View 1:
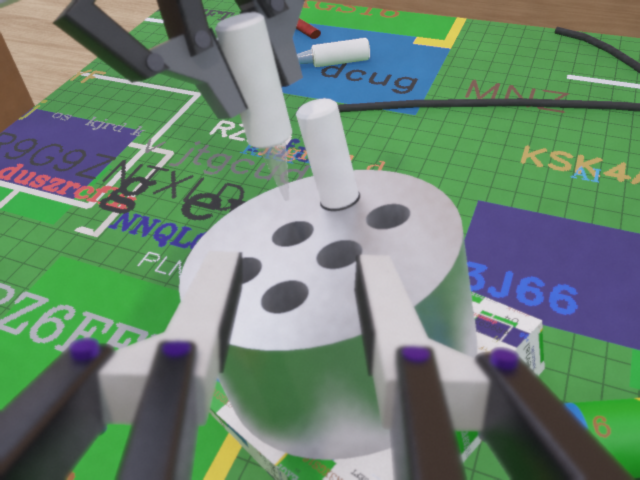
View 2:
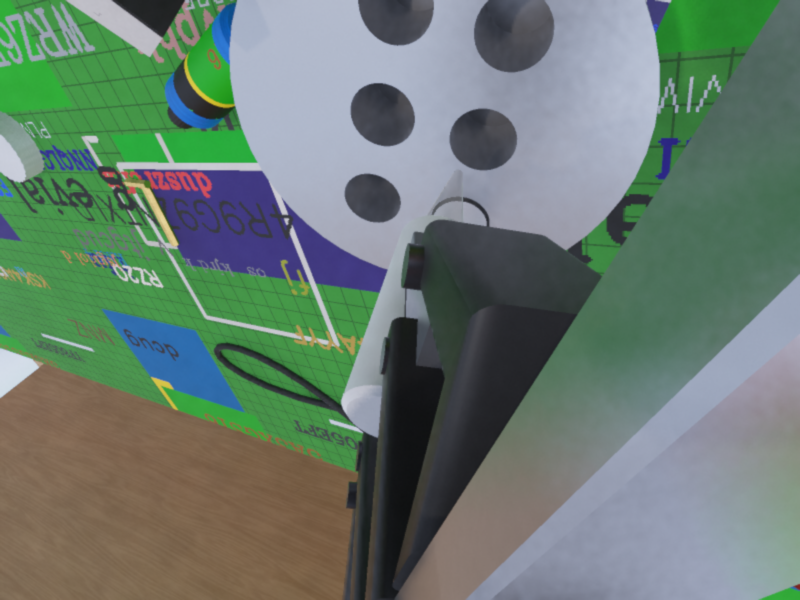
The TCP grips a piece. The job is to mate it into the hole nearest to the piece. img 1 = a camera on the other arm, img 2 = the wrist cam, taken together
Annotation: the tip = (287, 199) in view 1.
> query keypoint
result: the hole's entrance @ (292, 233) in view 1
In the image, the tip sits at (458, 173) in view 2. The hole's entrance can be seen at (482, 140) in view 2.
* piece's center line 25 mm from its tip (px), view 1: (268, 131)
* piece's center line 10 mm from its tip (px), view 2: (450, 202)
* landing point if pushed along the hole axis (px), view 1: (298, 236)
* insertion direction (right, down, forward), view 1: [0.24, 0.80, 0.55]
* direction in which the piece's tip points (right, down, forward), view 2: [0.23, -0.73, 0.64]
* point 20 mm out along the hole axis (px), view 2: (471, 189)
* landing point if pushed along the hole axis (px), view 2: (468, 137)
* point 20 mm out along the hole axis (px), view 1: (277, 185)
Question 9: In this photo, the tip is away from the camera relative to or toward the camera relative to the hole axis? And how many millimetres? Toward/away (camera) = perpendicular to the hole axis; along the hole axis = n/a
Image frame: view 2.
0 mm
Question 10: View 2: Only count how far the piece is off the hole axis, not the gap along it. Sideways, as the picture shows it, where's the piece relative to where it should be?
Too far left
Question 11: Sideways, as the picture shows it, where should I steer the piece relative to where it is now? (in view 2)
Further right
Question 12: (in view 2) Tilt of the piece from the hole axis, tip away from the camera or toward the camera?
toward
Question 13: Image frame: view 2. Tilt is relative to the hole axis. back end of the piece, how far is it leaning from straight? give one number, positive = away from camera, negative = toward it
+3°
